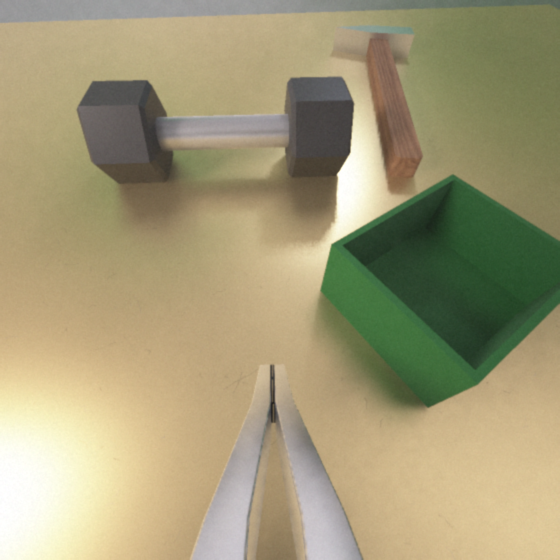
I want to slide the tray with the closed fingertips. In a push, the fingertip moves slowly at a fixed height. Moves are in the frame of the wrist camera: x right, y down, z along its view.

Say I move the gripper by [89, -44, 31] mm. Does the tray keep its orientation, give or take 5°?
Yes

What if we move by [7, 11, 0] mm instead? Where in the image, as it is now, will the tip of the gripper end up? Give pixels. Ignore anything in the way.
[288, 403]

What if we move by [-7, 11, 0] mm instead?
[257, 403]
